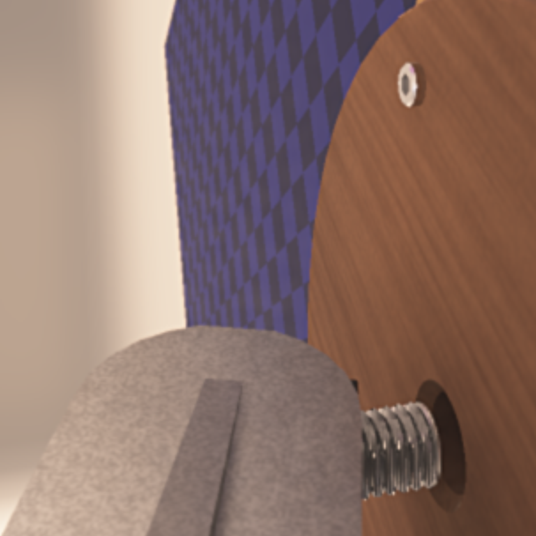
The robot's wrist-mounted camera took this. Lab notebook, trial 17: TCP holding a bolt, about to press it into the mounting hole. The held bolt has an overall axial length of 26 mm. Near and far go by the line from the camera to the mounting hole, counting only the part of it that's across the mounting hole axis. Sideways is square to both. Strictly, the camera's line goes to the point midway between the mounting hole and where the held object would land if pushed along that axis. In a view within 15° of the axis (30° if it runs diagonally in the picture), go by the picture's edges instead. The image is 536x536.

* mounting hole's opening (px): [438, 444]
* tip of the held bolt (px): [426, 443]
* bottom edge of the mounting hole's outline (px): [447, 497]
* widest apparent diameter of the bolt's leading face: 85 px
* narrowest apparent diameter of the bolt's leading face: 29 px
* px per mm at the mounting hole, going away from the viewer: 4.0
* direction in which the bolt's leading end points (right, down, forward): [0.94, -0.03, 0.33]

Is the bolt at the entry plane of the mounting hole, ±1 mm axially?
yes
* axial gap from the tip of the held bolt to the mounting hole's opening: 0.2 mm
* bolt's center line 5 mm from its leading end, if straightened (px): [377, 451]
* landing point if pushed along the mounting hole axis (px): [427, 443]

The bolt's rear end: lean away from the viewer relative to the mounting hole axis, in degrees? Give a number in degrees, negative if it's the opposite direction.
0

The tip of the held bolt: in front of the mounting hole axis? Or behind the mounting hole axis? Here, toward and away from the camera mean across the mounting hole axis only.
behind

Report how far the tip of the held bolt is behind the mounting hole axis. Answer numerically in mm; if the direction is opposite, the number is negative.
2.6
